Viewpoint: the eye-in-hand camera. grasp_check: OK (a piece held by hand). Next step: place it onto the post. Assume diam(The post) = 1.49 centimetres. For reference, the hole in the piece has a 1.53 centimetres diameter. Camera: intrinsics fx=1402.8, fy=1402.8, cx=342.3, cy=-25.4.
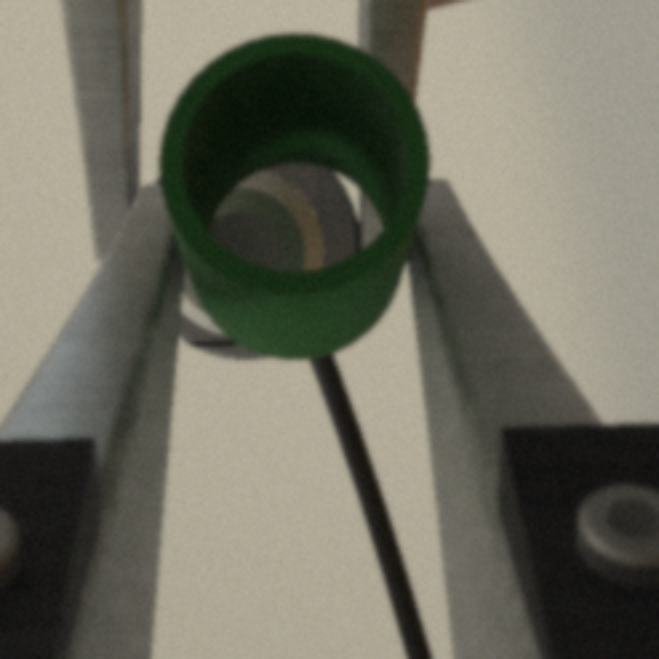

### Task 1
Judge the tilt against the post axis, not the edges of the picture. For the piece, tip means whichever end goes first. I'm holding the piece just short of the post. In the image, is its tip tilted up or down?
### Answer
Down

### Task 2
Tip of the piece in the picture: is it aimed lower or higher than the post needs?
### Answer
lower

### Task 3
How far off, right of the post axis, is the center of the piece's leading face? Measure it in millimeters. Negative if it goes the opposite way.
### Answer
5.0

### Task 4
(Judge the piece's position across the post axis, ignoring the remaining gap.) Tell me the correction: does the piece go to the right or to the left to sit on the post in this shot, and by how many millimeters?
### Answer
To the left, 5.0 millimeters

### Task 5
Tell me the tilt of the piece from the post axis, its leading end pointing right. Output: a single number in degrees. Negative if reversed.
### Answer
0

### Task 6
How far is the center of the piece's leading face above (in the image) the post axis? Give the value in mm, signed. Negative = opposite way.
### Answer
0.5
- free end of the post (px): (238, 254)
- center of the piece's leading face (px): (296, 250)
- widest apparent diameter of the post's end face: 135 px
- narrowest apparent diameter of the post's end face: 132 px
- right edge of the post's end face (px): (305, 254)
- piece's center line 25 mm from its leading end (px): (295, 166)
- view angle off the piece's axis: 13°
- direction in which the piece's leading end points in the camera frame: [-0.03, 0.41, 0.91]
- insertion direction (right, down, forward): [-0.02, 0.14, 0.99]

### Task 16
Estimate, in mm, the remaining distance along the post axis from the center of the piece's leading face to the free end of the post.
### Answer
Hard to tell when looking along the axis: about 0 to 12 mm. A side view would settle it.
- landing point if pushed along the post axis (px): (296, 248)
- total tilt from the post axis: 16°
